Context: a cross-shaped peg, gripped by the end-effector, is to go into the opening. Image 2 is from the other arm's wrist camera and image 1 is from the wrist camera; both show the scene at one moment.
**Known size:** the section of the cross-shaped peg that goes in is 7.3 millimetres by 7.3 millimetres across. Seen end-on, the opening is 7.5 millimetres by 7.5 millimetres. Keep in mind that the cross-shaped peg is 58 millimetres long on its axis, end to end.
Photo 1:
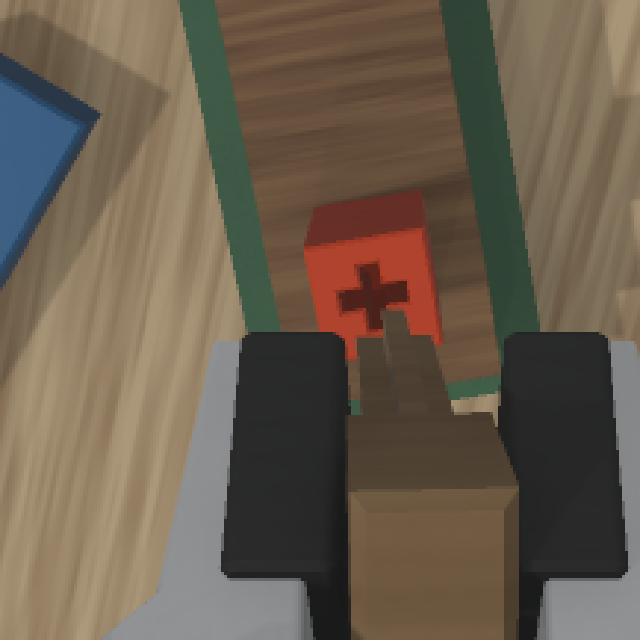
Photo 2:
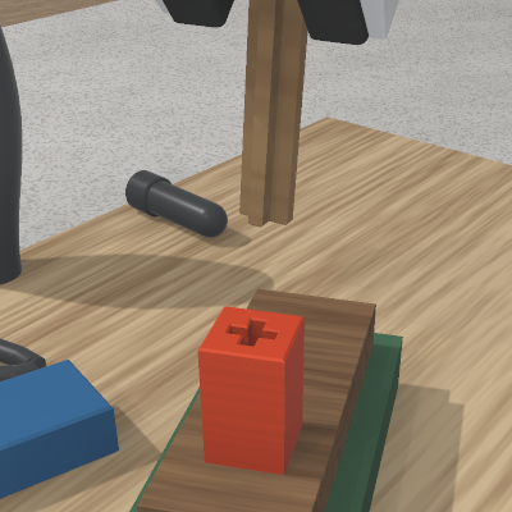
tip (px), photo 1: (393, 345)
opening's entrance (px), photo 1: (374, 297)
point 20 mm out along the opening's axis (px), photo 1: (370, 351)
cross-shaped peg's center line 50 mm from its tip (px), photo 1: (427, 531)
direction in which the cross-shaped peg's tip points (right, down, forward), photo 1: [-0.06, -0.17, 0.98]
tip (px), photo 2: (266, 217)
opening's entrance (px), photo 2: (252, 331)
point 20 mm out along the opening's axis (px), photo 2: (250, 211)
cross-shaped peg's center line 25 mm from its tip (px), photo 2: (277, 32)
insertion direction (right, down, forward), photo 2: [-0.05, 0.83, 0.56]
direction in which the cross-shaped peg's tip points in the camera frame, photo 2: [-0.11, 0.84, 0.53]
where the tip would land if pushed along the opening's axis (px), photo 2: (266, 333)
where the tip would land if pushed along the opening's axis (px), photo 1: (394, 294)

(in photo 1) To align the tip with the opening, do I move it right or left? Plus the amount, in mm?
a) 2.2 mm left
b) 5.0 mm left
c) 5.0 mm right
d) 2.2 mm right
a

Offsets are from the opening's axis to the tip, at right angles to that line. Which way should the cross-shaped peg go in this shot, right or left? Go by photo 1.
It should go left.

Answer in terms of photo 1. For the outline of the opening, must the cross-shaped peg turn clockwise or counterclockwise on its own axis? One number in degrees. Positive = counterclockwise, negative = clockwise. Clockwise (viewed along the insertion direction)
10

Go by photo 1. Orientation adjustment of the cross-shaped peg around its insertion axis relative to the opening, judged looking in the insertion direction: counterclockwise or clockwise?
counterclockwise

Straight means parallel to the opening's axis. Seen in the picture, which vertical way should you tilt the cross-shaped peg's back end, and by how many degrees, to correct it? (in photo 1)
Down, 3°

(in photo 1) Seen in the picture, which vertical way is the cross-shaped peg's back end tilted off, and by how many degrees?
Up, 3°

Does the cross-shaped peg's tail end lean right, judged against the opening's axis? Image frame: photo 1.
yes

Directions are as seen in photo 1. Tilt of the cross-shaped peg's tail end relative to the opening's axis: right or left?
right
